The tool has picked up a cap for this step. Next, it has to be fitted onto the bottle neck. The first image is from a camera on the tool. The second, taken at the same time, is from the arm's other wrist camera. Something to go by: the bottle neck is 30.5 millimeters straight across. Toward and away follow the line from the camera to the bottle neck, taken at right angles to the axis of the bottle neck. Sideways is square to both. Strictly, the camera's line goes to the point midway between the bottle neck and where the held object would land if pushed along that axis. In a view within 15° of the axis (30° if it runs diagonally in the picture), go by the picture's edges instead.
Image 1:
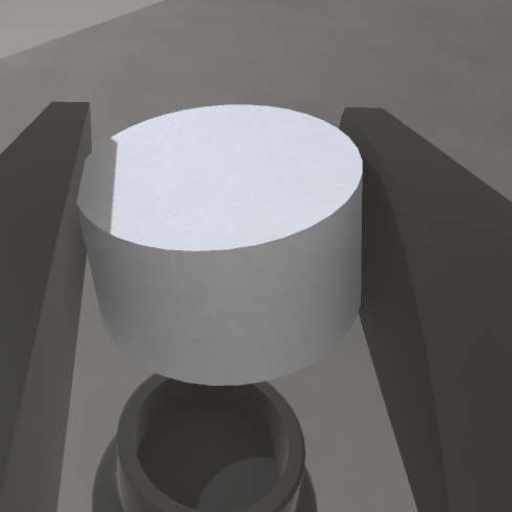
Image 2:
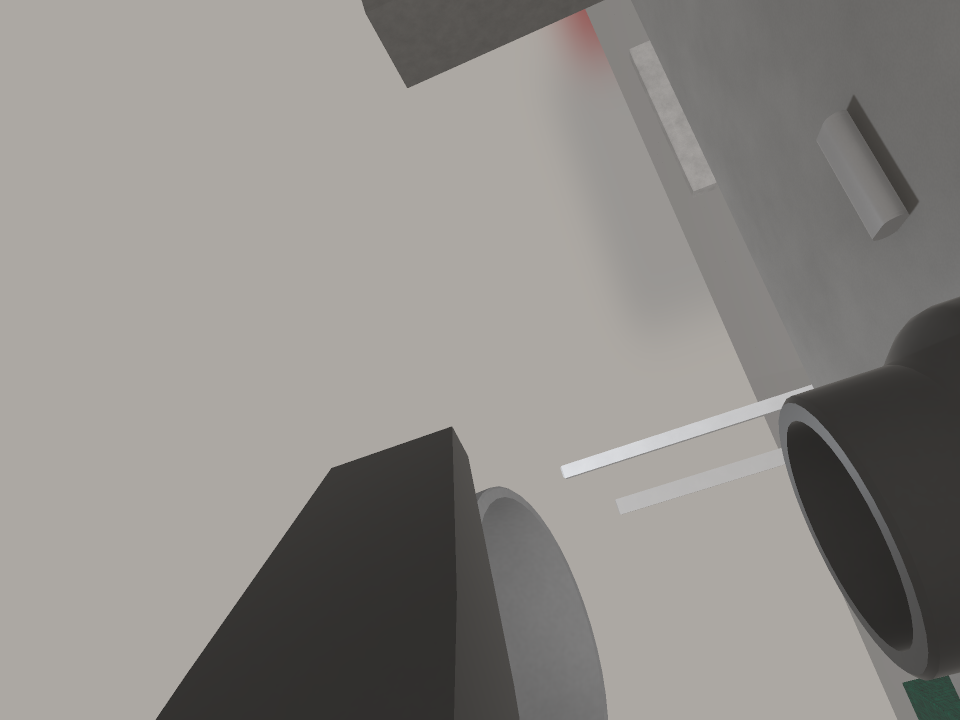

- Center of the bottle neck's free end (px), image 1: (210, 434)
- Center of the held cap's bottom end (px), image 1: (227, 285)
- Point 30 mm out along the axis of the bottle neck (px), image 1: (225, 301)
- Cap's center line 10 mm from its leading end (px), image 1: (220, 223)
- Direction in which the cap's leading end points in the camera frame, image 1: [0.13, 0.89, 0.45]
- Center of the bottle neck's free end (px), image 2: (841, 529)
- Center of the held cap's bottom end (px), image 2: (546, 625)
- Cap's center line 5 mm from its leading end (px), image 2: (508, 636)
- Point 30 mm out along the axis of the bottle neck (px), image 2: (579, 604)
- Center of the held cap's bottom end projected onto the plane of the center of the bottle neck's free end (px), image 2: (847, 540)
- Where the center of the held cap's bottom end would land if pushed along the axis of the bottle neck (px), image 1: (210, 441)

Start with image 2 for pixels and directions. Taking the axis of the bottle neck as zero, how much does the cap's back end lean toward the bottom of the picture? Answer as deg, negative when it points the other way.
1

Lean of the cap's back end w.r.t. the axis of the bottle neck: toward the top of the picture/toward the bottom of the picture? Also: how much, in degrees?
1° down

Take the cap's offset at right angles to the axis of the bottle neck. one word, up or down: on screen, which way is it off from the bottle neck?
down

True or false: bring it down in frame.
False

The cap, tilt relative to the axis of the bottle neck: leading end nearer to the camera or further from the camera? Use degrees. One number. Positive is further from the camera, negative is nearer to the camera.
-10

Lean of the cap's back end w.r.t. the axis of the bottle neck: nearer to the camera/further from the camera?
Further

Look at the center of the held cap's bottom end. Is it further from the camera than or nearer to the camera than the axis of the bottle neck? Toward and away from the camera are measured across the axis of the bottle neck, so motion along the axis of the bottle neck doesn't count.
Nearer

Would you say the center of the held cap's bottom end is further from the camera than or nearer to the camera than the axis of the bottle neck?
Nearer

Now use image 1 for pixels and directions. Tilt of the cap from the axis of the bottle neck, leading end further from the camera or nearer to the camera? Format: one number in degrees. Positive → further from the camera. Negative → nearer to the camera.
-4

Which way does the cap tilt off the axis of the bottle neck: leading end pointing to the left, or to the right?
Right
